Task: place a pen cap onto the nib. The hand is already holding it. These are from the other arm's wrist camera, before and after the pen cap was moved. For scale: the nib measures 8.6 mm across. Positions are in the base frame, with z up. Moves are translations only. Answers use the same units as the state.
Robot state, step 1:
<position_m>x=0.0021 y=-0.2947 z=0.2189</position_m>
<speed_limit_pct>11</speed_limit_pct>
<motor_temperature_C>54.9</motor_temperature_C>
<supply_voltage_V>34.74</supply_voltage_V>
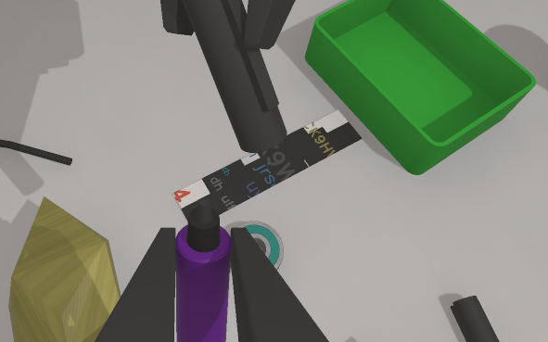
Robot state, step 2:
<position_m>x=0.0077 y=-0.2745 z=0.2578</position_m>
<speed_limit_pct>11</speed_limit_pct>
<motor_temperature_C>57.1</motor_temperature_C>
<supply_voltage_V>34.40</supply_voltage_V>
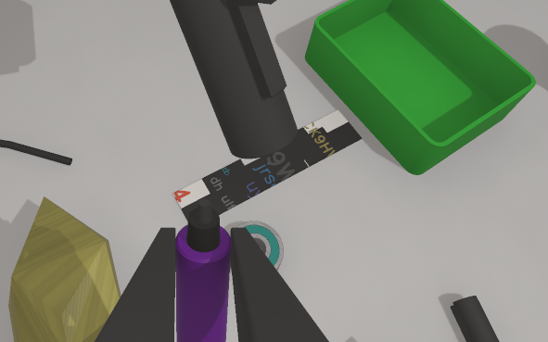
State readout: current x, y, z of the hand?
x=0.0077 y=-0.2745 z=0.2578
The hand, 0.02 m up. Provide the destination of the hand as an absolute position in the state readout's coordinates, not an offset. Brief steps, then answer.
Now at x=0.0077 y=-0.2745 z=0.2578
Move by x=0.0000 y=0.0000 z=0.0200
x: 0.0077 + 0.0000 = 0.0077
y: -0.2745 + 0.0000 = -0.2745
z: 0.2578 + 0.0200 = 0.2778
Final answer: x=0.0077 y=-0.2745 z=0.2778
